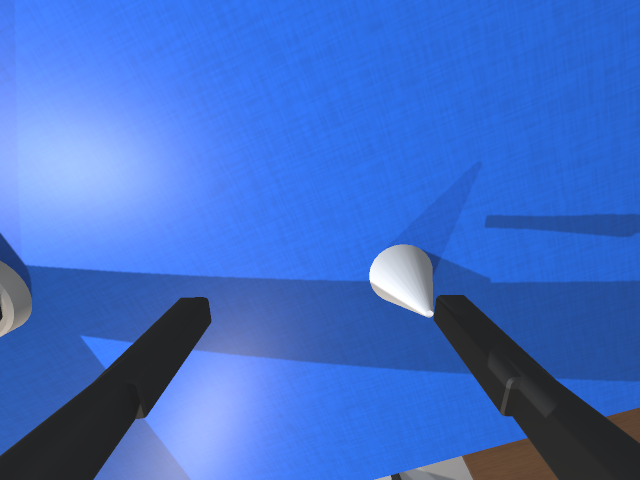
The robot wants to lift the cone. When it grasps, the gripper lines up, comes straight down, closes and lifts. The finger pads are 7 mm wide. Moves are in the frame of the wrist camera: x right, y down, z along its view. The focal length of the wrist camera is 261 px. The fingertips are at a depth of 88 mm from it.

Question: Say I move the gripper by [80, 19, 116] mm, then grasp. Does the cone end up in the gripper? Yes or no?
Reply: No

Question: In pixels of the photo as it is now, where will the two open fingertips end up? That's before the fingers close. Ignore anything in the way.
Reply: [375, 294] and [471, 293]
